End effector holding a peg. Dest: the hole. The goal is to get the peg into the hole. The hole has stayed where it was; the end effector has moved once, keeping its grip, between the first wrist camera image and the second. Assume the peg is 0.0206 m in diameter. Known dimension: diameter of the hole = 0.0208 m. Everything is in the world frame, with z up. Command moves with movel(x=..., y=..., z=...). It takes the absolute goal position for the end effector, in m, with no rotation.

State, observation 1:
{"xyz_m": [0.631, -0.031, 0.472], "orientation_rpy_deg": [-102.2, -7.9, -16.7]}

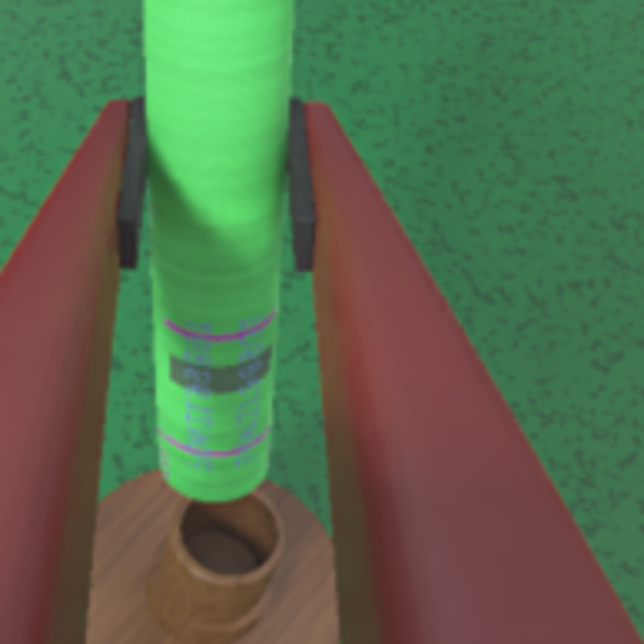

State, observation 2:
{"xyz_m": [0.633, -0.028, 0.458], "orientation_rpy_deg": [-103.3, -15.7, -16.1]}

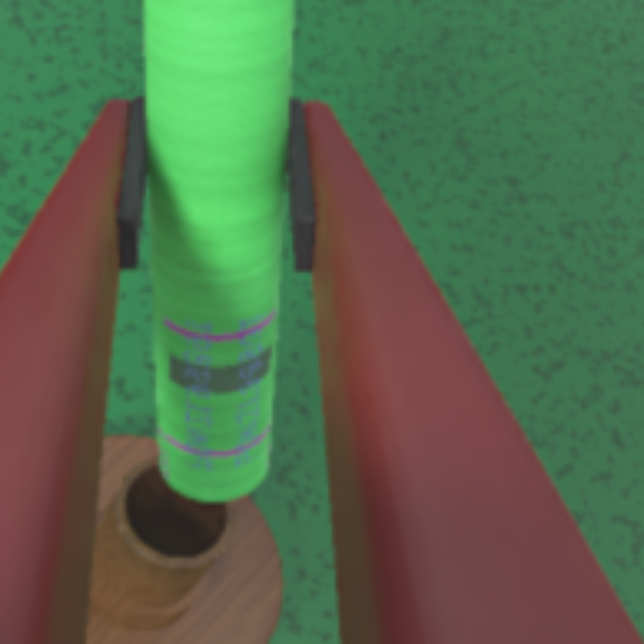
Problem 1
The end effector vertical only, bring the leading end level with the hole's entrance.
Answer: movel(x=0.633, y=-0.028, z=0.445)
